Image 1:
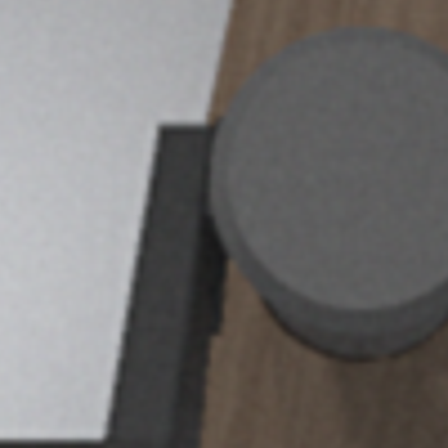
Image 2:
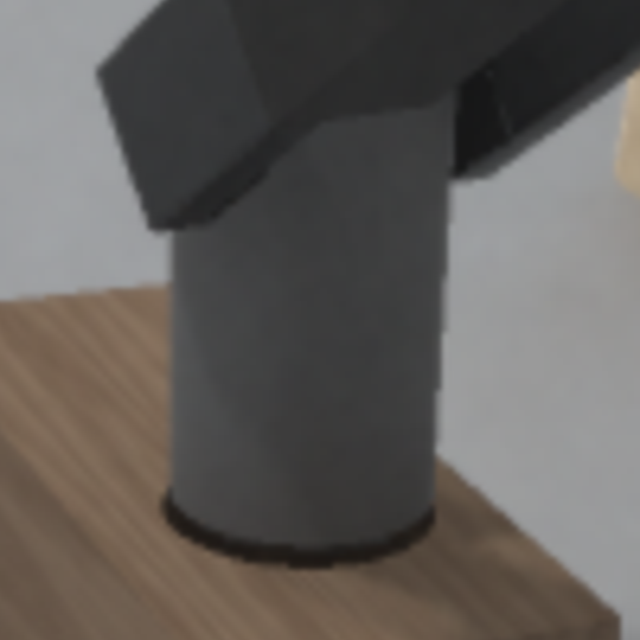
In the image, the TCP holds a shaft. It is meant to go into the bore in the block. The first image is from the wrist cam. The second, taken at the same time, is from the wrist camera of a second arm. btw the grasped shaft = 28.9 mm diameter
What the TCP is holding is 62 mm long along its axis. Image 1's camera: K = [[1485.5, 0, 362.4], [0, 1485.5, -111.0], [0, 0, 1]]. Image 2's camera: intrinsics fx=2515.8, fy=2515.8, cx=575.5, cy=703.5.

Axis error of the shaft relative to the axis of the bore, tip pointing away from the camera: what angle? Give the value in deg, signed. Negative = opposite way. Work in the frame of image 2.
0

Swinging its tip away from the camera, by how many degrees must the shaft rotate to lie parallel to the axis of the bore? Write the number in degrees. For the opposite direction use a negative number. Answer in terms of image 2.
0

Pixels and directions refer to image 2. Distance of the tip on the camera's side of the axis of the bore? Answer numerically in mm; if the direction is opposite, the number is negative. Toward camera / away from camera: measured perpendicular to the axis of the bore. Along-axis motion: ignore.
-0.3

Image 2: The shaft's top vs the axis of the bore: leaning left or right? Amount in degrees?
0°

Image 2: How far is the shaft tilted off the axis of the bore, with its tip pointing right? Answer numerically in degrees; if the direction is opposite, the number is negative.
0

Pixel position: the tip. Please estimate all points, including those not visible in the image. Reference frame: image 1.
[364, 243]

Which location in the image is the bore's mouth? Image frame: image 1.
[361, 244]

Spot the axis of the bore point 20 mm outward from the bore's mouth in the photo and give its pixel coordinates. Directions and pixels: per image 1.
[360, 226]

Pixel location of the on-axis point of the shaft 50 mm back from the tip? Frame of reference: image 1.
[362, 189]

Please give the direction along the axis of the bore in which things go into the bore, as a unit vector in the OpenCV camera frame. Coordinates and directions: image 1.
[0.00, 0.33, 0.94]

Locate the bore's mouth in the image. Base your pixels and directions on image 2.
[299, 507]

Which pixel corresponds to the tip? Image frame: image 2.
[301, 504]

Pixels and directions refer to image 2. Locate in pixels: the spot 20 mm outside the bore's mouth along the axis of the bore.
[304, 336]

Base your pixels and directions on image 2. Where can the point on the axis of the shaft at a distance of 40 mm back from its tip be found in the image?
[312, 149]

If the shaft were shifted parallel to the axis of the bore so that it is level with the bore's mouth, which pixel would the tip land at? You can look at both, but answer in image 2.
[301, 505]

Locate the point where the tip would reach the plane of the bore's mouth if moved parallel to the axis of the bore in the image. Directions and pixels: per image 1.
[364, 243]

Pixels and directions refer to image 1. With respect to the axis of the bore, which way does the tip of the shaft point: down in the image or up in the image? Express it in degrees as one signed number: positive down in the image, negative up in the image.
0
